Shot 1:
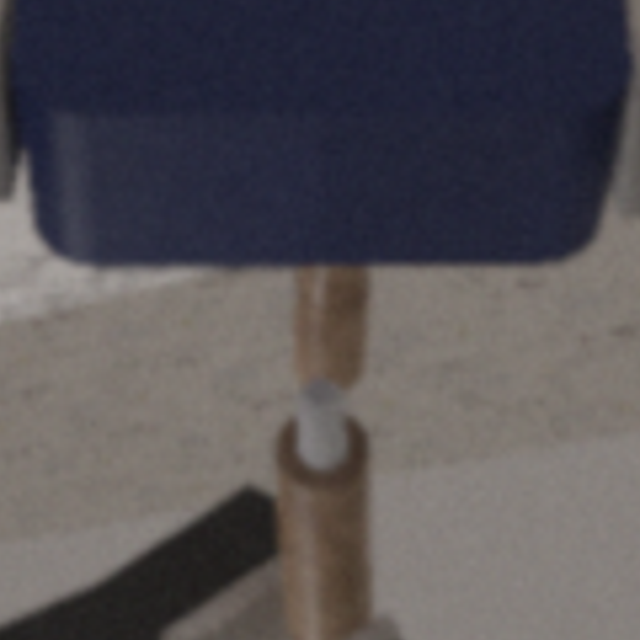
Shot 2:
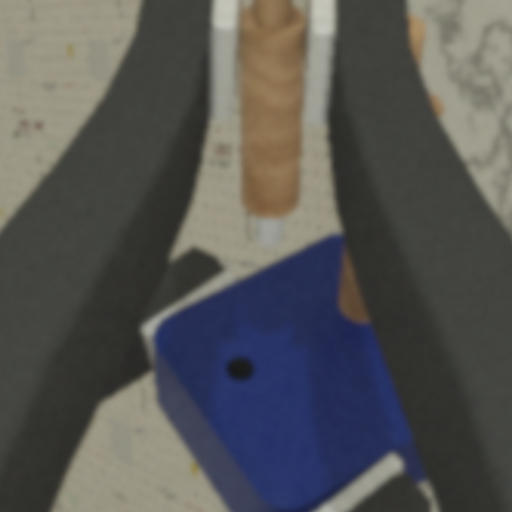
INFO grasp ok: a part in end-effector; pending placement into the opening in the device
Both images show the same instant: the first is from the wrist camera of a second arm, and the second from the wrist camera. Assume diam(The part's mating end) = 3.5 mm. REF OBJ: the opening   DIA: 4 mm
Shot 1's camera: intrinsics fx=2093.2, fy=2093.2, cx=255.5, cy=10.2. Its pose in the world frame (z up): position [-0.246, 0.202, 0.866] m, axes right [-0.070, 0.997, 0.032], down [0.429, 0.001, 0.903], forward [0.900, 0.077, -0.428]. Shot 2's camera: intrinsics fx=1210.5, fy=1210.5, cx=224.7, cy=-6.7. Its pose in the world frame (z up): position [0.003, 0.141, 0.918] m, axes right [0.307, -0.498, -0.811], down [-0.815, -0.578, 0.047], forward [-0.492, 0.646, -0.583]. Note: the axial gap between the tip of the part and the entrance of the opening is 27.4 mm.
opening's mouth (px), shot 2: [240, 368]
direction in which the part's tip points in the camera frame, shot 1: [-0.05, -0.69, -0.73]
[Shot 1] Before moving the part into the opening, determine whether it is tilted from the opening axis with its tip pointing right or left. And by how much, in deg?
3 degrees left
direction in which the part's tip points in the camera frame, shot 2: [0.01, 0.81, 0.58]
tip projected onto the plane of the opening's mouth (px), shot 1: [329, 155]
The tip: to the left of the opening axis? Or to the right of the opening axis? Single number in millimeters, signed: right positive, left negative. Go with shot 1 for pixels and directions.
-2
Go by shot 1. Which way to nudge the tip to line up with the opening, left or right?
right
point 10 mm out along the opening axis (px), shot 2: [241, 324]
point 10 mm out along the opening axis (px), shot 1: [357, 278]
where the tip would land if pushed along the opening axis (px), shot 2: [262, 371]
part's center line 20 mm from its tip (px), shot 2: [271, 122]
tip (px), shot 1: [320, 392]
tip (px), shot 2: [269, 241]
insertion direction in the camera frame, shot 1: [0.00, -0.68, -0.73]
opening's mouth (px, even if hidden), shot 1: [362, 185]
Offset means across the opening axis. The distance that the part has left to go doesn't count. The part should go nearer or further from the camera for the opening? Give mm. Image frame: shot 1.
Nearer, 2 mm.
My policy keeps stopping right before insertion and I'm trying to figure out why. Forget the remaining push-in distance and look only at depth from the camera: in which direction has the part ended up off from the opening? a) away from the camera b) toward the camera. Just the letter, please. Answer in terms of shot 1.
a
